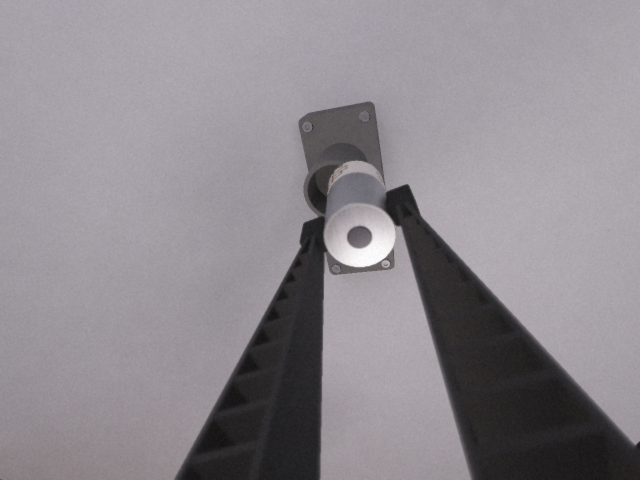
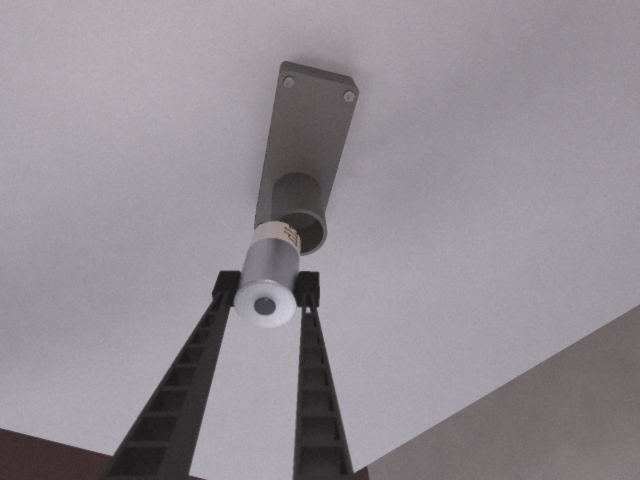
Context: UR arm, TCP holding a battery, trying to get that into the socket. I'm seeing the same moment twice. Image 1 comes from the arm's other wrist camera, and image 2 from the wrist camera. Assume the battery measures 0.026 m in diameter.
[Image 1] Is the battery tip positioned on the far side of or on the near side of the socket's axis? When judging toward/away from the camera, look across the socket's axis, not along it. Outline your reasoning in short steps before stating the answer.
Image 1: leading end at (355, 187), socket at (334, 191)
Image 2: leading end at (275, 242), socket at (298, 233)
Let g be the gap along the axis, d the offset away from image 1's camera, and s the offset to the right in image 1
s ≈ 9.5 mm
In image 1 it looks -5.3 mm out along the axis: 0.33 g + 0.94 d - 0.07 s = -5.3
In image 2 it looks 4.1 mm out along the axis: 0.57 g - 0.64 d - 0.51 s = 4.1
Solving: g = 7.3 mm, d = -7.5 mm
=> near side
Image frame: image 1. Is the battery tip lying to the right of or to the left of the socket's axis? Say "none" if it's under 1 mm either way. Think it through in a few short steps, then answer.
Leading end at (355, 187), socket at (334, 191)
Gap along the axis ≈ 7.4 mm
Pushed straight in, it lands at (356, 182)
Its miss has a component of 19.2 px right
Scale that way ≈ 2.02 px/mm
Offset = 19.2 / 2.02 = 9.5 mm
=> right
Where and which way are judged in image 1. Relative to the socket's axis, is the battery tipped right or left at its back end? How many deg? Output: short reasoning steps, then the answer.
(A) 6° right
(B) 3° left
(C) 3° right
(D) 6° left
Leading end at (355, 187)
50 mm back along its center line: (359, 236)
If it were straight, that would be at (346, 229)
The difference has a component of 14.3 px right
At about 2.8 px/mm, that's 14.3 / 2.8 = 5.1 mm
Its back end leans asin(5.1 / 50) = 6° that way, so its leading end points left
=> A
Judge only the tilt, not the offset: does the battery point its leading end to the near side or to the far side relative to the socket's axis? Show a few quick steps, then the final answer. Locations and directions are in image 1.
Leading end at (355, 187)
50 mm back along its center line: (359, 236)
If it were straight, that would be at (346, 229)
The difference has a component of 3.6 px to the far side
At about 2.55 px/mm, that's 3.6 / 2.55 = 1.4 mm
Its back end leans asin(1.4 / 50) = 2° that way, so its leading end points to the near side
=> near side
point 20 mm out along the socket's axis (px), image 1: (329, 205)
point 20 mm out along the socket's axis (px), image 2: (299, 256)
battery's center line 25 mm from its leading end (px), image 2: (271, 270)
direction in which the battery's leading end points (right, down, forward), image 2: [-0.02, -0.51, 0.86]
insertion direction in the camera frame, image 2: [-0.08, -0.59, 0.81]
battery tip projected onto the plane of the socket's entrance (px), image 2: (276, 234)
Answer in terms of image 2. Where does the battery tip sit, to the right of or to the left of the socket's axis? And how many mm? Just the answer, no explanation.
left, 12.1 mm
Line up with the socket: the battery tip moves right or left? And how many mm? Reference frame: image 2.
right, 12.1 mm
